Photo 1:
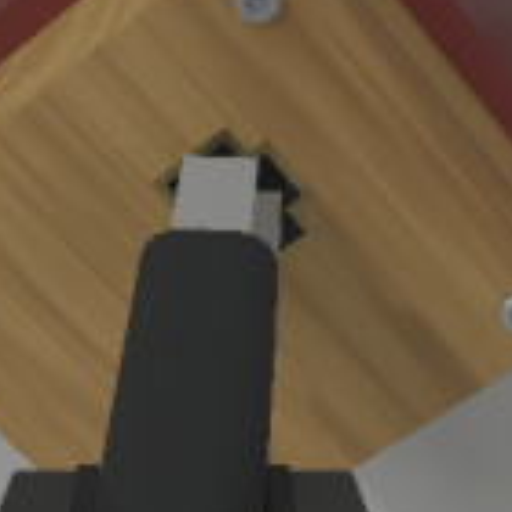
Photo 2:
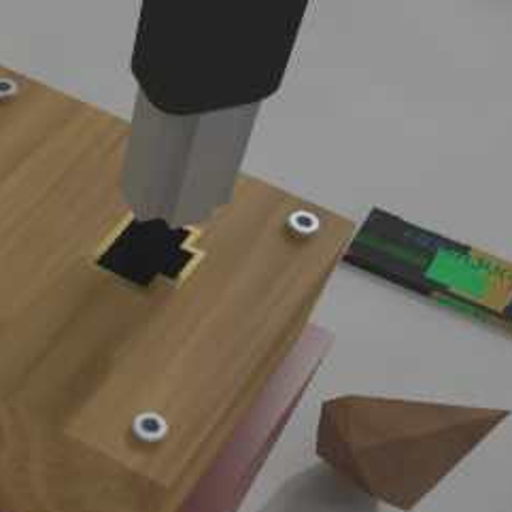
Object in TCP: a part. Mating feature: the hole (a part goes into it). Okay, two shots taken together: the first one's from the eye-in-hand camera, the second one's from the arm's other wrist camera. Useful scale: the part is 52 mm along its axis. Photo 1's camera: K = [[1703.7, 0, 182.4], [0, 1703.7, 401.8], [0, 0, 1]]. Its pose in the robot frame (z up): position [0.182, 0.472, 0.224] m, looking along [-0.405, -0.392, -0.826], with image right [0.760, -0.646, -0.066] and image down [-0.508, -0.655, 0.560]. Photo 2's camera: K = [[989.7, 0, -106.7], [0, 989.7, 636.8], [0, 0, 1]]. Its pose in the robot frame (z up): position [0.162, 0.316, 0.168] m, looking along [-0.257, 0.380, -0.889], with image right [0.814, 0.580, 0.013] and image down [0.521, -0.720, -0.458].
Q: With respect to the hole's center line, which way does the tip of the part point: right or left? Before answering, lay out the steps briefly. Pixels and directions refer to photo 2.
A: Tip at (172, 196)
20 mm back along its center line: (215, 32)
If it were straight, that would be at (223, 32)
The difference has a component of 8.0 px left
At about 9.76 px/mm, that's 8.0 / 9.76 = 0.8 mm
Its tail end leans asin(0.8 / 20) = 2° that way, so its tip points right
Answer: Right
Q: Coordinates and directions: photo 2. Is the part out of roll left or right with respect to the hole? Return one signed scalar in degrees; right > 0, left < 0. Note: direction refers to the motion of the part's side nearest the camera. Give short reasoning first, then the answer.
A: Across its tip, its midline runs from (127, 205) to (217, 187)
Matched to the hole, that would run from (149, 224) to (195, 170)
So it's rolled about 40° left
Answer: -40
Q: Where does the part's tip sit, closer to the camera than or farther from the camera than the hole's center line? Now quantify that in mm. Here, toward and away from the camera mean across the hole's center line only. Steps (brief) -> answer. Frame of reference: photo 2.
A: Photo 2: tip at (172, 196), hole at (143, 247)
Photo 1: tip at (219, 212), hole at (236, 208)
Let g be the gap along the axis, d the offset away from photo 2's camera, and s the offset to the right in photo 2
s ≈ 1.6 mm
In photo 2 it looks 6.3 mm out along the axis: 0.77 g + 0.64 d = 6.3
In photo 1 it looks -1.5 mm across the axis (right is positive): -0.87 d + 0.49 s = -1.5
Solving: g = 6.0 mm, d = 2.6 mm
Answer: Farther, 2.6 mm
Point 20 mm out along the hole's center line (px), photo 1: (226, 318)
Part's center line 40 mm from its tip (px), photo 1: (185, 490)
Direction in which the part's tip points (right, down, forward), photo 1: [0.08, -0.59, 0.80]
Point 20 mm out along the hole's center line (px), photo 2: (187, 98)
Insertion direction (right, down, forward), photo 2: [-0.01, 0.46, 0.89]
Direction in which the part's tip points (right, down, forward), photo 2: [0.03, 0.46, 0.89]
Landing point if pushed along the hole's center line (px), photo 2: (160, 237)
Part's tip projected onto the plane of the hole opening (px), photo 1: (222, 182)
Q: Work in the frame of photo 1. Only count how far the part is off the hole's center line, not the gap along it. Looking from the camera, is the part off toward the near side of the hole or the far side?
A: Near side
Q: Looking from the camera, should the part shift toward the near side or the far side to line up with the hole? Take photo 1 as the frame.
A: Far side
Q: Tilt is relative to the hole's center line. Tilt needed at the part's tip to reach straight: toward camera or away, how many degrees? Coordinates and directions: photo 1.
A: Away, 2°
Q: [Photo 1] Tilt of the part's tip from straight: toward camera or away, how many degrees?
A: Toward, 2°
